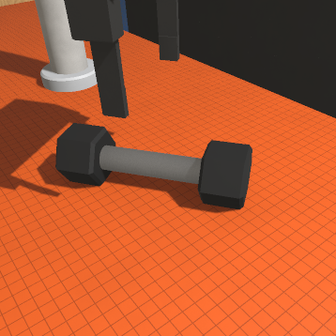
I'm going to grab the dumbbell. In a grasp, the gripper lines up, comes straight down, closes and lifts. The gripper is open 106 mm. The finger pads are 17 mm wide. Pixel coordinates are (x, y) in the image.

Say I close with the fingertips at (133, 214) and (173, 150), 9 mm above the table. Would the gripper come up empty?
No
